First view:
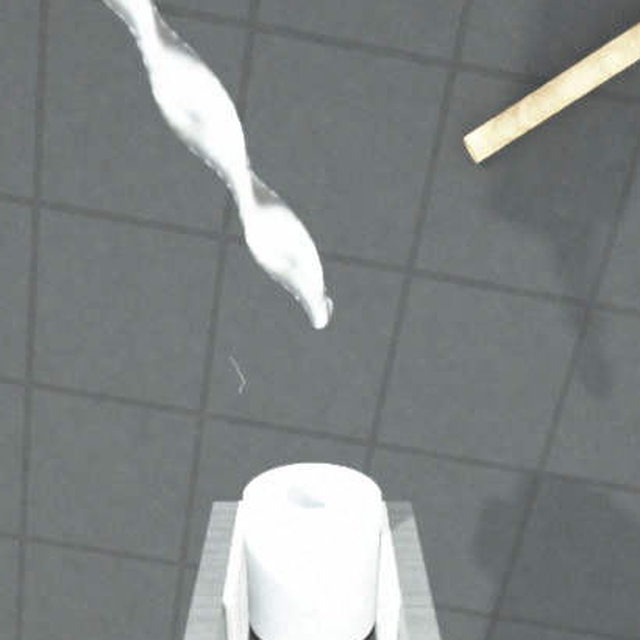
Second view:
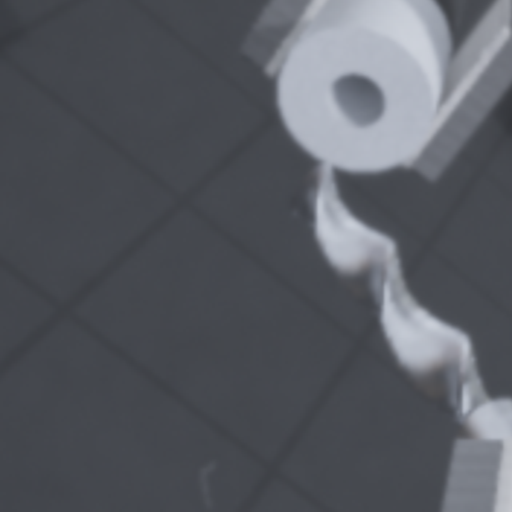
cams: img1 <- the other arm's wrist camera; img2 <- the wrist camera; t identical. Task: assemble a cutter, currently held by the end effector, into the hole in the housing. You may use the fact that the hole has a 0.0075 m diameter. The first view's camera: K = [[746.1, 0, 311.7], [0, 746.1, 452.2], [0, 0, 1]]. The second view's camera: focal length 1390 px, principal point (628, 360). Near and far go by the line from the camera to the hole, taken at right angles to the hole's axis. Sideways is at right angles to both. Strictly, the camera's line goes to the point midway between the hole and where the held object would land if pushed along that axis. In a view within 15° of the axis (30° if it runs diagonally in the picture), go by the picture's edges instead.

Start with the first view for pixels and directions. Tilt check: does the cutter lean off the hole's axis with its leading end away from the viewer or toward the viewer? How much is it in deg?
15° away
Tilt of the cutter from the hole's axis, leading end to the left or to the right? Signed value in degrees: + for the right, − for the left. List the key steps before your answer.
Leading end at (321, 312)
30 mm back along its center line: (185, 89)
If it were straight, that would be at (323, 42)
The difference has a component of 134.4 px to the left
At about 9.4 px/mm, that's 134.4 / 9.4 = 14.3 mm
Its rear end leans asin(14.3 / 30) = 28° that way, so its leading end points to the right
Answer: 28
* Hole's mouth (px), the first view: (312, 495)
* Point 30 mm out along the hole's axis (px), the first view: (312, 287)
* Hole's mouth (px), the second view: (356, 100)
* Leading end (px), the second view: (311, 187)
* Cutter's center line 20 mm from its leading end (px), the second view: (382, 284)
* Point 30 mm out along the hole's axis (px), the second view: (313, 209)
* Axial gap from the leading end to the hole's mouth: 26.9 mm
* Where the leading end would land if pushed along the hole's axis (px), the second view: (350, 92)
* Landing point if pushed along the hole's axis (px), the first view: (320, 496)
